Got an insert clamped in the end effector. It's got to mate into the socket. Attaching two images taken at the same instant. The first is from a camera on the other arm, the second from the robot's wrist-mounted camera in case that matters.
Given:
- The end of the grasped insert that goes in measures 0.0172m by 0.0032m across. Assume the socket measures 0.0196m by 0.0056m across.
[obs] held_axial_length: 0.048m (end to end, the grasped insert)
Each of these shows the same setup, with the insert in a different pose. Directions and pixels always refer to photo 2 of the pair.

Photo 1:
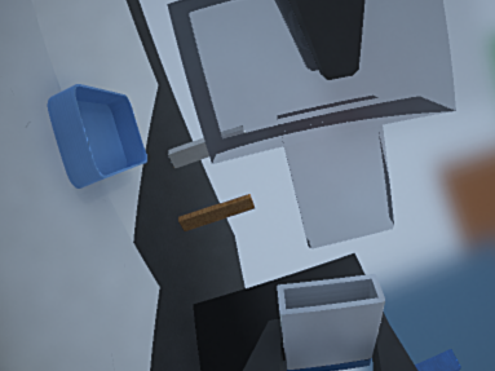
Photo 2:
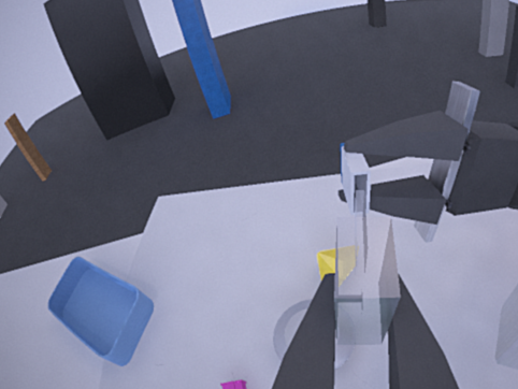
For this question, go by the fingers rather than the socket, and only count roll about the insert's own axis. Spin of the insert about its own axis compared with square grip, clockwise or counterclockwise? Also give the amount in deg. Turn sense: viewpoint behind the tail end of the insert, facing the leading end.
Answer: 0°
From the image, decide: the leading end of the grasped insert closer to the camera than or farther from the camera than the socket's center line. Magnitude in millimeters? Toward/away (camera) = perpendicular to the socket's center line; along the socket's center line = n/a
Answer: Closer, 5.0 mm
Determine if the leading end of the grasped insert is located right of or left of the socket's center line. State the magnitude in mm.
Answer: Left, 1.9 mm
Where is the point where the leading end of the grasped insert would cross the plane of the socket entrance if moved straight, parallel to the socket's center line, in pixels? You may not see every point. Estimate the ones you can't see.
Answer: x=352, y=186
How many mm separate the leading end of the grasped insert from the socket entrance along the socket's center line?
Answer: 13.1 mm

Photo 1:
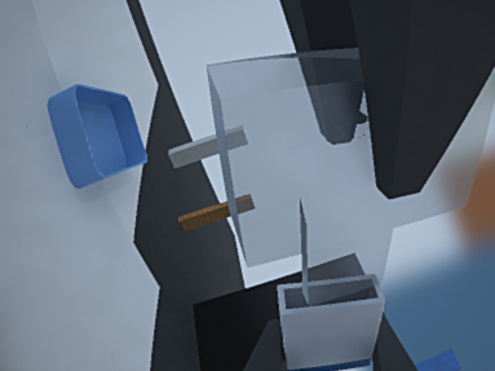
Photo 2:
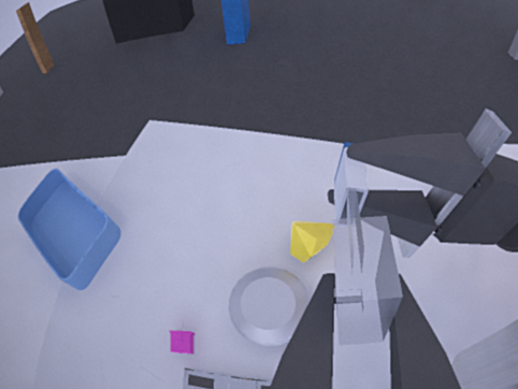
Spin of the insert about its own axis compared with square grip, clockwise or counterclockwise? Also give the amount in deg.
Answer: 0°
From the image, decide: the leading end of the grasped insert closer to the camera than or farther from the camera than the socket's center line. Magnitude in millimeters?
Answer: Closer, 2.8 mm
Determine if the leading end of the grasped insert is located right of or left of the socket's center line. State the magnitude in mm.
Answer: Right, 0.4 mm
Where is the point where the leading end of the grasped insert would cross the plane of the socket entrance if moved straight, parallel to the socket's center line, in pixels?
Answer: x=351, y=203
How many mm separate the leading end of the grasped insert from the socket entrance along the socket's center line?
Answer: 0.3 mm
